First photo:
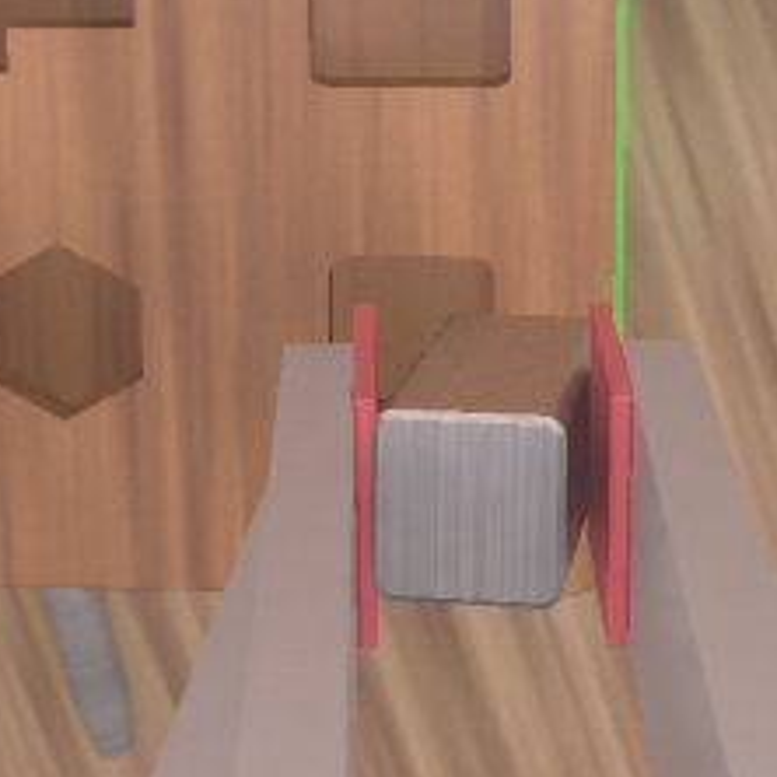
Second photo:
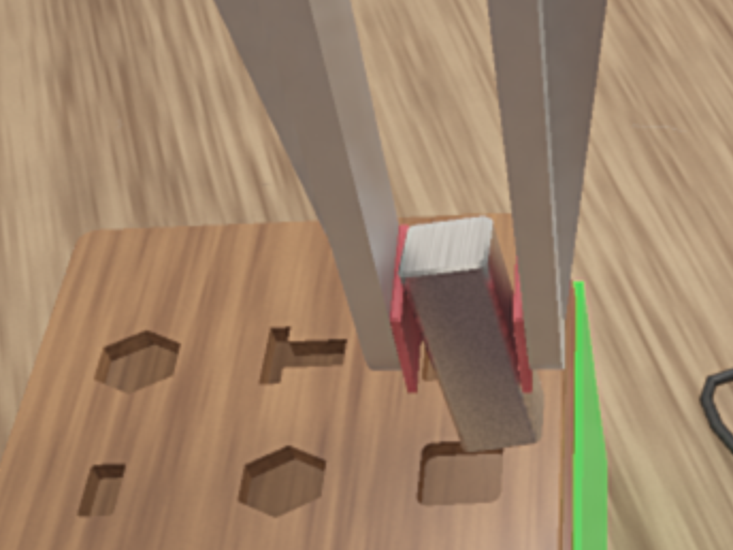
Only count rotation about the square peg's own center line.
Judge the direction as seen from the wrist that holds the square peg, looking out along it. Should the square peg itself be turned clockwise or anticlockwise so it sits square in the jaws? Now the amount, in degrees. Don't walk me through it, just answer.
Anticlockwise, 1 degree
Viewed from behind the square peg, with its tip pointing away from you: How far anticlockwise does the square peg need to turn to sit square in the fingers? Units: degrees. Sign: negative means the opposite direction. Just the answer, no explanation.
1
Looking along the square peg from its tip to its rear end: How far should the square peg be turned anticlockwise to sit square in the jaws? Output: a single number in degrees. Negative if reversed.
-1
